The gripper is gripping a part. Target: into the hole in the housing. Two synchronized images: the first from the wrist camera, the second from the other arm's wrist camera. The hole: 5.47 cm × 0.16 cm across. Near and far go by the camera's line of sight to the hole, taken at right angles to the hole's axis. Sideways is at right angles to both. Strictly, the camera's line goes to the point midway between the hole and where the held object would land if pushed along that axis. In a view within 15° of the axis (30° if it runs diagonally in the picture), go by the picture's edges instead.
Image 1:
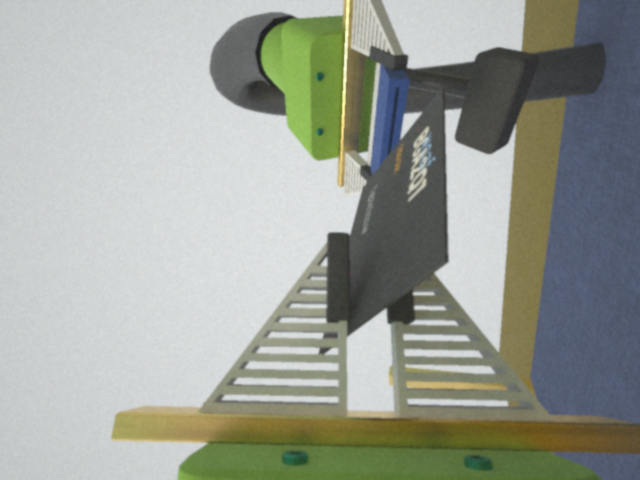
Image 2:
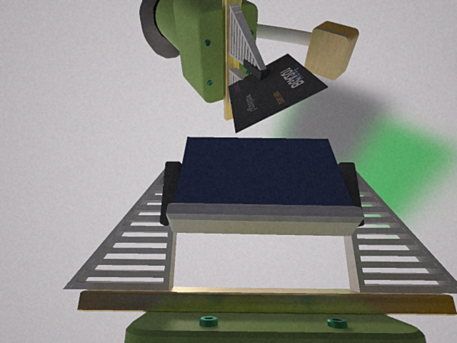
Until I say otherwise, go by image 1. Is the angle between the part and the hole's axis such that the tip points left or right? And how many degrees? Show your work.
Tip at (398,144)
50 mm back along its center line: (384,223)
If it were straight, that would be at (422,216)
The difference has a component of 37.9 px left
At about 3.37 px/mm, that's 37.9 / 3.37 = 11.2 mm
Its tail end leans asin(11.2 / 50) = 13° that way, so its tip points right
So: 13° right

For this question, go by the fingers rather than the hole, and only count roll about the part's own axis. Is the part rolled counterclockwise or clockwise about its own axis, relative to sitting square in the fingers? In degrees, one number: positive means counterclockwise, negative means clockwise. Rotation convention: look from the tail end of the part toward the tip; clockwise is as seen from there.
-27

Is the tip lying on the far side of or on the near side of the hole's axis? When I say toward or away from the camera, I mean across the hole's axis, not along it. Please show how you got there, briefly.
Image 1: tip at (398,144), hole at (390,144)
Image 2: tip at (279,111), hole at (256,145)
Let g be the gap along the axis, d the offset away from image 1's camera, and s the offset to the right in image 1
s ≈ 3.1 mm
In image 1 it looks 0.8 mm out along the axis: 0.45 g + 0.89 d - 0.02 s = 0.8
In image 2 it looks 17.2 mm out along the axis: 0.67 g + 0.38 d + 0.63 s = 17.2
Solving: g = 31.1 mm, d = -14.8 mm
So: Near side

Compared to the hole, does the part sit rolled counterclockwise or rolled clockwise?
Clockwise
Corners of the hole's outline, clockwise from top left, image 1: (396,89), (399,89), (386,189), (383,189)
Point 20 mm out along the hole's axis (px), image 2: (254,118)
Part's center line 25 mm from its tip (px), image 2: (271,95)
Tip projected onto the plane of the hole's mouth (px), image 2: (287,150)
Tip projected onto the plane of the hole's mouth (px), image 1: (388,116)

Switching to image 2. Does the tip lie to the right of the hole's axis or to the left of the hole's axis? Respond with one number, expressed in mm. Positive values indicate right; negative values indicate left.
+13.4

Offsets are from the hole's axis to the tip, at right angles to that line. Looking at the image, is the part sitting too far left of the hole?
No
